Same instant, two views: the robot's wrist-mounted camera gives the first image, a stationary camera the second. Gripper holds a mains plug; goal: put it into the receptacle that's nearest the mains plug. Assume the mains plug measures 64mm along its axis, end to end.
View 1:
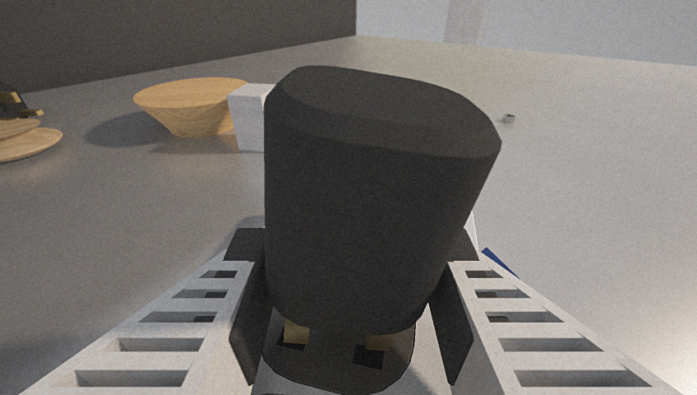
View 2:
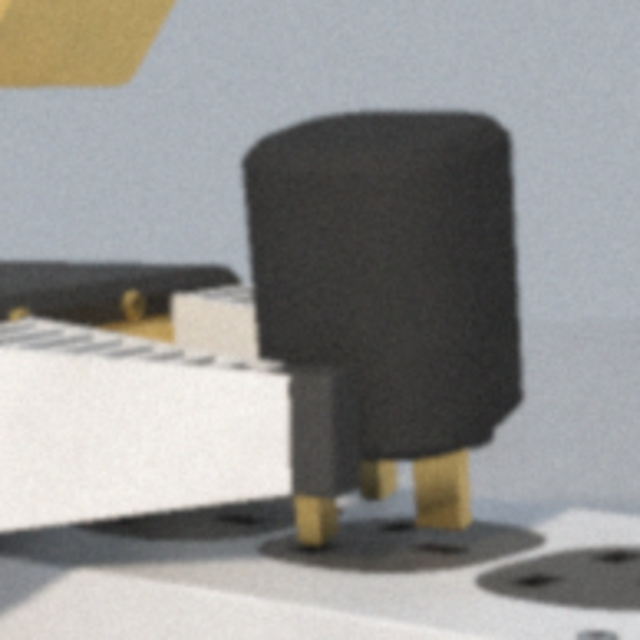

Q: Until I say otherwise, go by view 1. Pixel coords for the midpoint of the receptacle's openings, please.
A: (338, 316)

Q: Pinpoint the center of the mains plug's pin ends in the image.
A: (338, 310)

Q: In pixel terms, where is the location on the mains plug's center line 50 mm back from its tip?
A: (370, 161)

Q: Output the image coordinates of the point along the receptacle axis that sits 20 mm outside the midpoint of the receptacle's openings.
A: (336, 272)

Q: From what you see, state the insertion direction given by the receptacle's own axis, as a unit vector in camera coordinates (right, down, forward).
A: [0.00, 0.81, 0.58]

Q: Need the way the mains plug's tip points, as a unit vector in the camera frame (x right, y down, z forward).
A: [-0.16, 0.82, 0.55]

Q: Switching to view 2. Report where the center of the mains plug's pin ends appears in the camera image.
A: (402, 522)

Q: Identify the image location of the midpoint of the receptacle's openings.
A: (403, 543)

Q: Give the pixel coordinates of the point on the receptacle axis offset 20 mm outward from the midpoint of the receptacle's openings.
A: (401, 421)

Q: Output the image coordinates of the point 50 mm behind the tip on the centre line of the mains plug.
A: (382, 219)

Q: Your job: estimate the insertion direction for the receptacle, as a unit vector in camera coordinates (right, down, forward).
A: [0.01, 0.98, 0.18]

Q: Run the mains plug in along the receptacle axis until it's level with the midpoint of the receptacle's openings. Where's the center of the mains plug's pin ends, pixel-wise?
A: (402, 543)

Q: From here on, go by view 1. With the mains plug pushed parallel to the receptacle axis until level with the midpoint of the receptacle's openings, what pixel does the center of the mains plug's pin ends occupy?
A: (338, 317)

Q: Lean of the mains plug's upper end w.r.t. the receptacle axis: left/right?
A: Right

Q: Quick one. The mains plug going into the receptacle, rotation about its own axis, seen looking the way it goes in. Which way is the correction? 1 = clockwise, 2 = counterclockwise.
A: 1

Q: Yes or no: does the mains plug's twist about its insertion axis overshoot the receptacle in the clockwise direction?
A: No

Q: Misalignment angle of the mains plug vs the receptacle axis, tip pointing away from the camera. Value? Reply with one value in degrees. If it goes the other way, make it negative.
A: -0.6

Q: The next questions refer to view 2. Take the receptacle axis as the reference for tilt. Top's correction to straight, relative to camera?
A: 8.6° away from the camera.

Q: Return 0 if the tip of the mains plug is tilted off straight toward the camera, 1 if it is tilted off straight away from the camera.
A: 1
